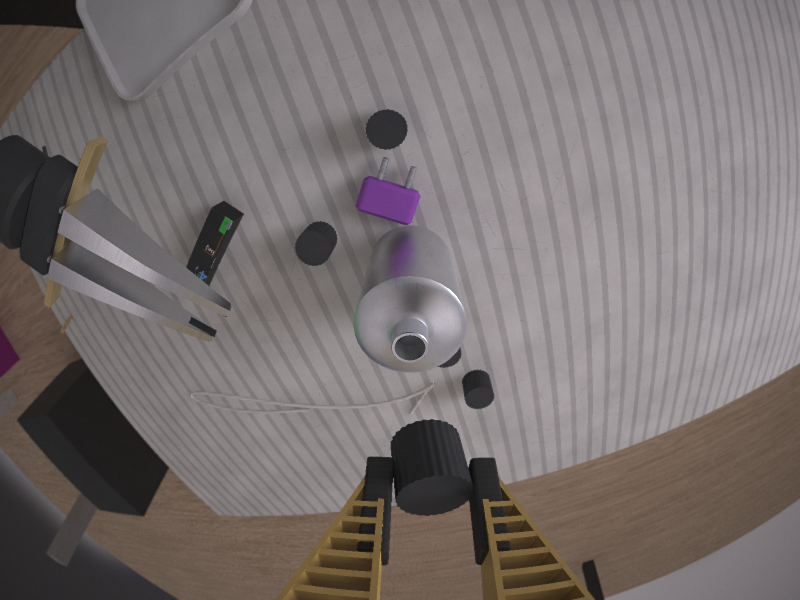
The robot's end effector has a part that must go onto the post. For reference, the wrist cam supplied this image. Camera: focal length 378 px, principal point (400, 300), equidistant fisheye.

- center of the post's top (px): (410, 348)
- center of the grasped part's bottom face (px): (425, 442)
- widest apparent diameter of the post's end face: 38 px
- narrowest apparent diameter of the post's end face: 30 px
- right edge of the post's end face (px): (428, 347)
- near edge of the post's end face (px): (409, 332)
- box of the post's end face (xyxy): [391, 332, 428, 362]
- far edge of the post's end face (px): (410, 363)
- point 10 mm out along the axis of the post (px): (409, 360)
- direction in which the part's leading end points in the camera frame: [-0.09, -0.47, 0.88]
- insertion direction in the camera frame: [0.03, -0.47, 0.88]
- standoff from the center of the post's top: 6.01 cm
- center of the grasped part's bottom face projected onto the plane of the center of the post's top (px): (422, 348)

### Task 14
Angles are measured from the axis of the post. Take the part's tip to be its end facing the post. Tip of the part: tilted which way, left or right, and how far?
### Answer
6.5° to the left

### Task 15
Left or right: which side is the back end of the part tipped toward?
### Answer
Right

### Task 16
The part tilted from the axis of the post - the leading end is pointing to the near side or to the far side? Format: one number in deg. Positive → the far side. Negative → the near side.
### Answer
-0.8
